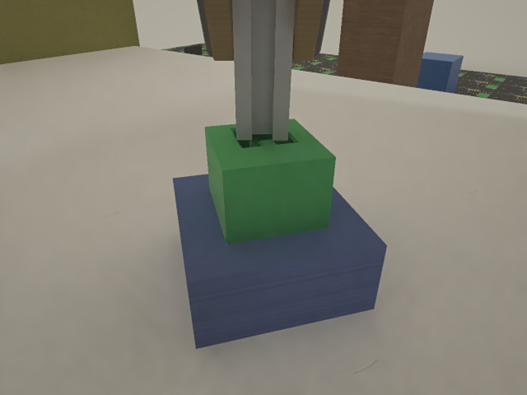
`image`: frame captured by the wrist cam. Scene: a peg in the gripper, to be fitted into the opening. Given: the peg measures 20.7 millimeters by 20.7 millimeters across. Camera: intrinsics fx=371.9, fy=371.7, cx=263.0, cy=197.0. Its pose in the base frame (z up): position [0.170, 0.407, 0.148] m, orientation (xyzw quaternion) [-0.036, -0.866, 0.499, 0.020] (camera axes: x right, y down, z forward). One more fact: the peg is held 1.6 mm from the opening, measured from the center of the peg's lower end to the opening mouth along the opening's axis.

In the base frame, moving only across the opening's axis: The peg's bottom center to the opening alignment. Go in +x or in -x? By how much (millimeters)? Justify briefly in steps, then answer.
Move right ≈ 0.2 mm, along [-1.00, 0.08, 0.00]
Move away from the camera ≈ 0.5 mm, along [-0.08, -1.00, 0.00]
x: 0.2 × -1.0 + 0.5 × -0.08 = -0.2 mm
Final answer: 0.2 mm -x

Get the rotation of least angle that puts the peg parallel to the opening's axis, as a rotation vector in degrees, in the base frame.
[2, 1, 0]

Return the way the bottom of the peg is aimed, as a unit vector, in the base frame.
[0.01, -0.04, -1.00]

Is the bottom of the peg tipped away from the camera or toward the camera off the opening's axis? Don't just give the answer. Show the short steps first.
Bottom at (262, 131)
30 mm back along its center line: (263, 58)
If it were straight, that would be at (262, 57)
The difference has a component of 0.6 px toward the camera
At about 0.46 px/mm, that's 0.6 / 0.46 = 1.3 mm
Its top leans asin(1.3 / 30) = 2° that way, so its bottom points away from the camera
Final answer: away

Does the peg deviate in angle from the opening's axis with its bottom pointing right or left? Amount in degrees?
1° left

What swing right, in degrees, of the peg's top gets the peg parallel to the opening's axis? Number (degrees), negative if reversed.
-1

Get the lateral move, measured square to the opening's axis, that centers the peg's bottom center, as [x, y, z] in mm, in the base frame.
[-0.3, -0.5, 0.0]

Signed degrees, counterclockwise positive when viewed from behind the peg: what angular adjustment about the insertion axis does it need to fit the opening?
+15

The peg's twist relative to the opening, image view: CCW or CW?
CW

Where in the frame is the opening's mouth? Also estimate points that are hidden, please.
(262, 134)

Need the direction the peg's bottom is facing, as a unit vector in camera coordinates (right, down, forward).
[-0.01, 0.84, 0.54]

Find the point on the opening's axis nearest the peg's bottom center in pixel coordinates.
(262, 131)

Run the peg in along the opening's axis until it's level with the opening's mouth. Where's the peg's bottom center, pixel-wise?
(262, 135)

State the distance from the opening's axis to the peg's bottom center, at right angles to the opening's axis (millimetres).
0.6
